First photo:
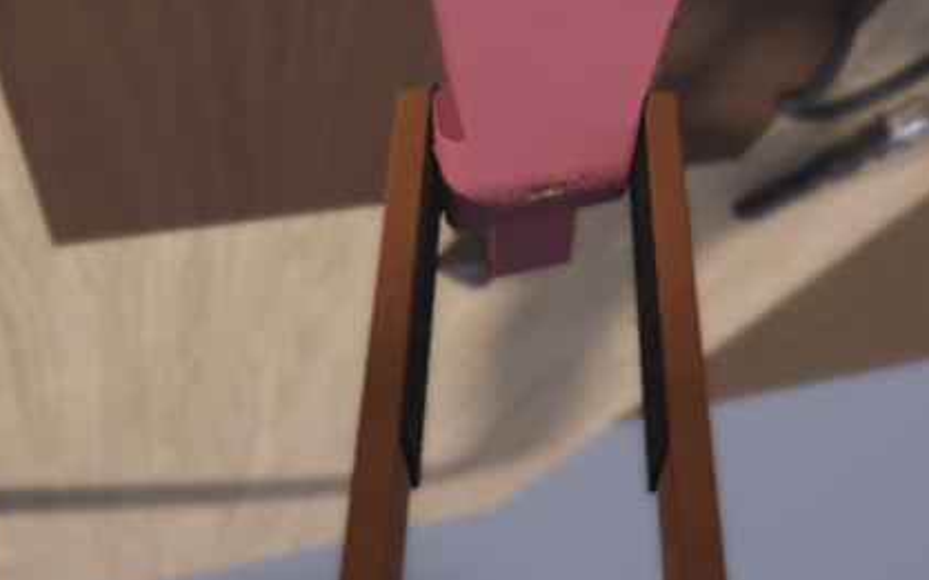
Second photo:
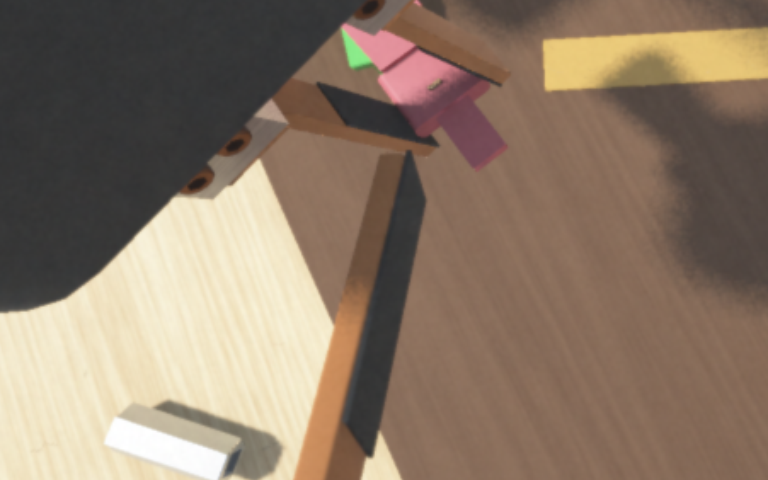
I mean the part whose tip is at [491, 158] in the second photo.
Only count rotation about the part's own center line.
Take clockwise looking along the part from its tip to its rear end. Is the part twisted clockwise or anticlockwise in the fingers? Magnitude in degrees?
Clockwise, 15°
